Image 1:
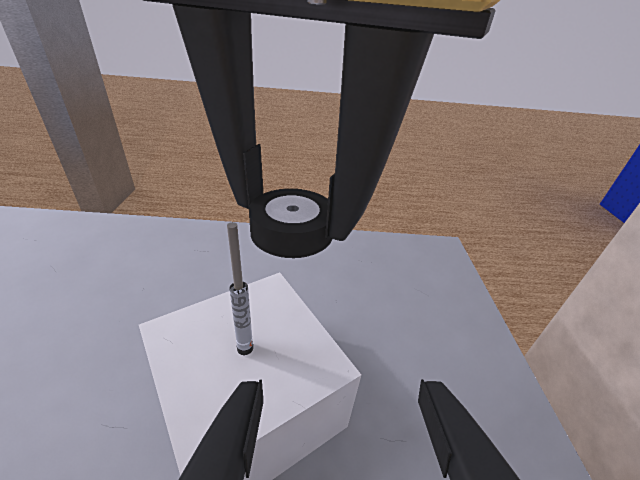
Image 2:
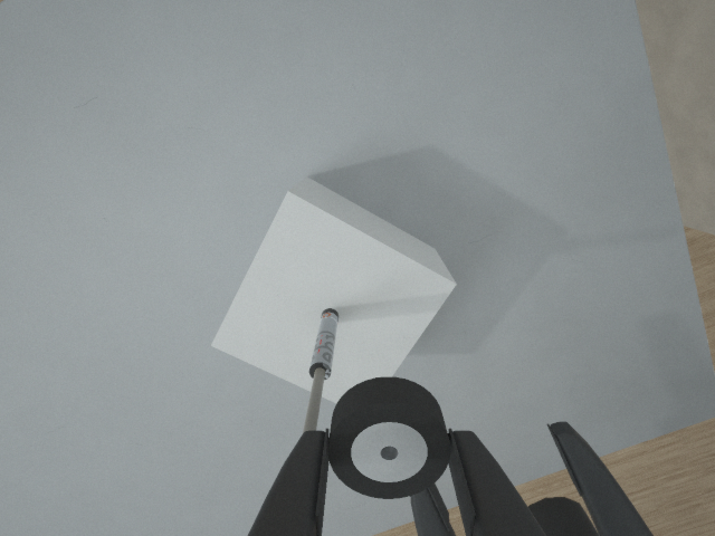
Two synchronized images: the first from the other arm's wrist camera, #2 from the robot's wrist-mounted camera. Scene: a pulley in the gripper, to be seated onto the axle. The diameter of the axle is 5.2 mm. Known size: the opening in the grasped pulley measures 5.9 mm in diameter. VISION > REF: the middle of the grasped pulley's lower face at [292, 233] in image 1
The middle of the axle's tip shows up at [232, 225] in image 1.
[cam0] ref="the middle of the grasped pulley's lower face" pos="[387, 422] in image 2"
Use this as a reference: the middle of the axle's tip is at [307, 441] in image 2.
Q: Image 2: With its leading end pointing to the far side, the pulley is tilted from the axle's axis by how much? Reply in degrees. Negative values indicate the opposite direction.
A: 0
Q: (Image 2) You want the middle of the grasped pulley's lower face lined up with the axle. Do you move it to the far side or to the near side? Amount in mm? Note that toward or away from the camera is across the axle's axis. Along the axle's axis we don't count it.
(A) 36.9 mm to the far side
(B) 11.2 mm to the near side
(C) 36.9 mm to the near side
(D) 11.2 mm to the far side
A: D
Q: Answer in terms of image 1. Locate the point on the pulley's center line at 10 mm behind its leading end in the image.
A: [292, 216]
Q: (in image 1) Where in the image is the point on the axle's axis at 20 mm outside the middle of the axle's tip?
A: [228, 190]
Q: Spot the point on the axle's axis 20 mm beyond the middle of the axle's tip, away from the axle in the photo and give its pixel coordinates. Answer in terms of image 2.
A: [299, 488]
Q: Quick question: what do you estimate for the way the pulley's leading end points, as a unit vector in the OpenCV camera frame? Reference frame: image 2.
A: [0.01, -0.32, 0.95]
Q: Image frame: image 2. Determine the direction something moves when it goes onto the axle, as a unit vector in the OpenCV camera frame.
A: [0.00, -0.33, 0.94]
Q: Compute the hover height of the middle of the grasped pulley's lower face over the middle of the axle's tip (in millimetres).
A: 0.6 mm
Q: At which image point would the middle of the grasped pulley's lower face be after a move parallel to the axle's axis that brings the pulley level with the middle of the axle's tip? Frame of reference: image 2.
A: [387, 421]
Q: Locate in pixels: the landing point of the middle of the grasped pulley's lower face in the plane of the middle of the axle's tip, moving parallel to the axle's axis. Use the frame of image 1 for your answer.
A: [292, 234]
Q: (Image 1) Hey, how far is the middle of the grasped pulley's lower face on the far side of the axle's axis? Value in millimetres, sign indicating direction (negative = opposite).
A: -10.0
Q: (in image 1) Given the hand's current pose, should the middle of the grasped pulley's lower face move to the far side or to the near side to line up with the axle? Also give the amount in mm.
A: far side, 10.0 mm
